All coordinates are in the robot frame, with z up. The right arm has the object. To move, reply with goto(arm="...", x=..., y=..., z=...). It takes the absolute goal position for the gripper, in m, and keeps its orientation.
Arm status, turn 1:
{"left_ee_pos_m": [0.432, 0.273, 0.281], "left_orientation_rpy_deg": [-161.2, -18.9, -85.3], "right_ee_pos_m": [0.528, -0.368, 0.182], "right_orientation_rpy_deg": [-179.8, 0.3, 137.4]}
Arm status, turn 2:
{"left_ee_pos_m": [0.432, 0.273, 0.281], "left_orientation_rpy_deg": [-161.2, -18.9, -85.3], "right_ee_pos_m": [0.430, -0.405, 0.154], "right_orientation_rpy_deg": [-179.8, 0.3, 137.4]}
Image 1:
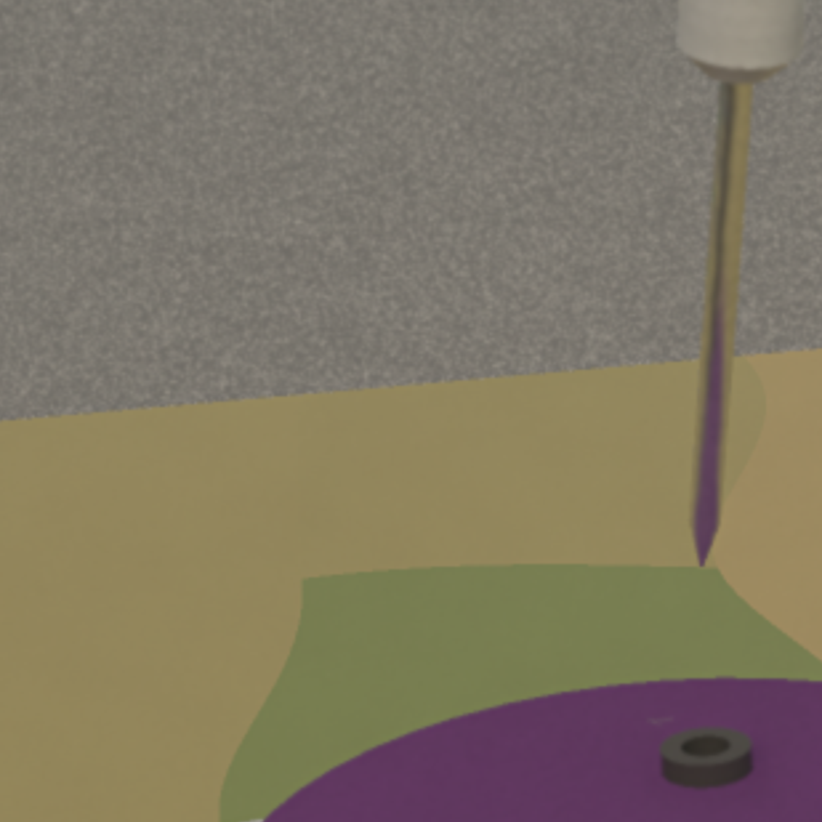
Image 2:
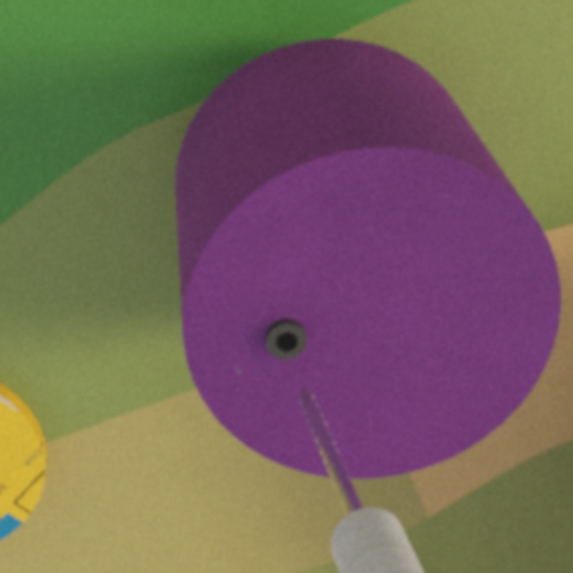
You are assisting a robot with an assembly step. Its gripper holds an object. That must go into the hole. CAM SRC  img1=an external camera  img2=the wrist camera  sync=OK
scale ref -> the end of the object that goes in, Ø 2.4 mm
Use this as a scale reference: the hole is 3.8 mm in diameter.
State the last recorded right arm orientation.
[-179.8, 0.3, 137.4]

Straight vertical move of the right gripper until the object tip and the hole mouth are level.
goto(arm="right", x=0.430, y=-0.405, z=0.139)
